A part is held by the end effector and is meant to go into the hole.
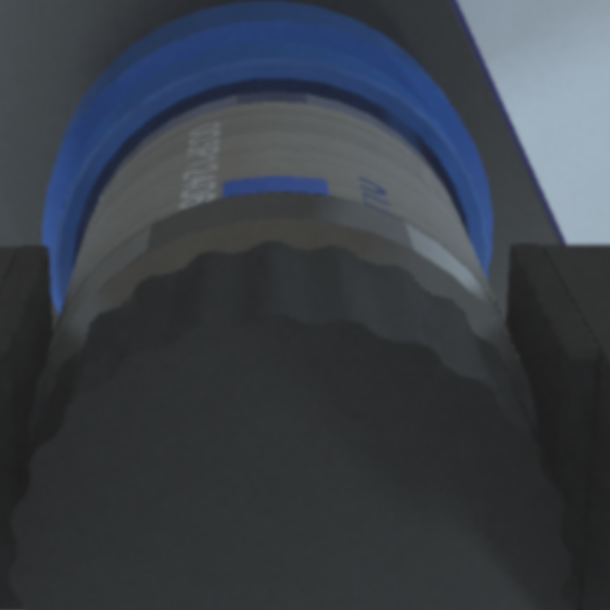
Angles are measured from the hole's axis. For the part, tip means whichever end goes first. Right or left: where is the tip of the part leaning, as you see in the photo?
right

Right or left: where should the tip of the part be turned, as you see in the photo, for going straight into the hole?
left

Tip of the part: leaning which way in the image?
Right
